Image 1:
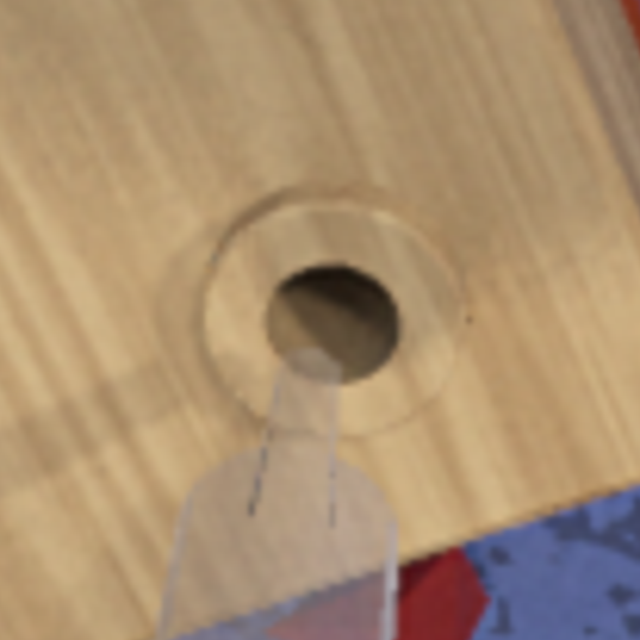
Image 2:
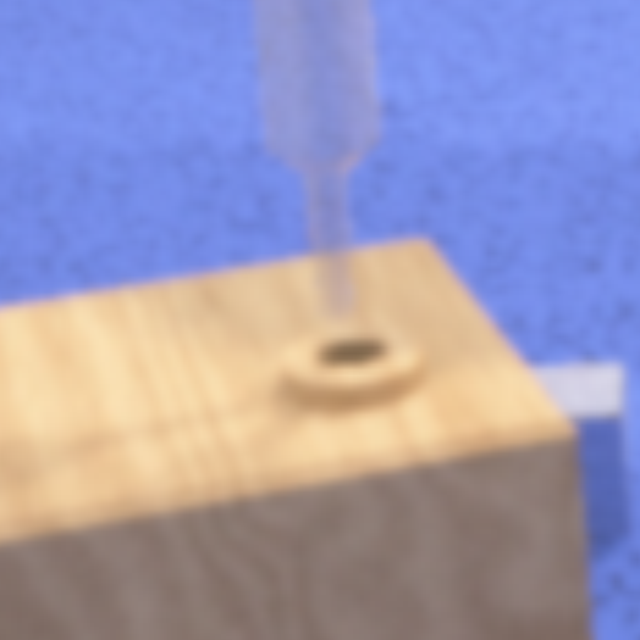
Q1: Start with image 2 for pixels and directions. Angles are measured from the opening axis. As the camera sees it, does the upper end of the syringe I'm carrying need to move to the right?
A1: No
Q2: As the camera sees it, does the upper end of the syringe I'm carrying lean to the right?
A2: Yes
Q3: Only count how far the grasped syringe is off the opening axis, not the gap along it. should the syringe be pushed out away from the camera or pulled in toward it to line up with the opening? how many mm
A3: pushed out away from the camera, 0.7 mm
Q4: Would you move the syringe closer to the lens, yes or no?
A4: No
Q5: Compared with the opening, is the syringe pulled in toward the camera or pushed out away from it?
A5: Pulled in
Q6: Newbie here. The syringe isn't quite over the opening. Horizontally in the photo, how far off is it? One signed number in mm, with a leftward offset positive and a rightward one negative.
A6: +1.2 mm
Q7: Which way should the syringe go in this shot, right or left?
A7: It should go right.
